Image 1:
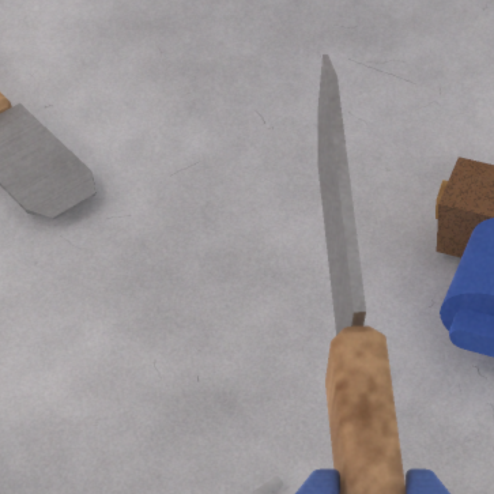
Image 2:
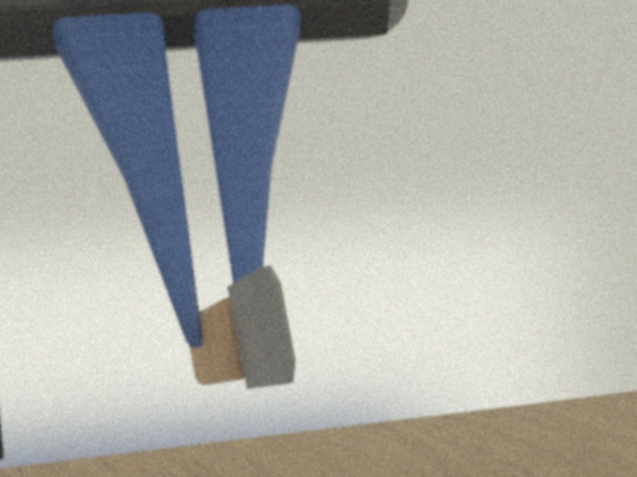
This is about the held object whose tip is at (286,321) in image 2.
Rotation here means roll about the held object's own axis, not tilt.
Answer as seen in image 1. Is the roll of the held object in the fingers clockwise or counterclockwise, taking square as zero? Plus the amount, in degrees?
Clockwise, 5.6°
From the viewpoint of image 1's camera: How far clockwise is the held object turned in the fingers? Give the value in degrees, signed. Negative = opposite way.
5.6
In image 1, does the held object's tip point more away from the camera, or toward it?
Away
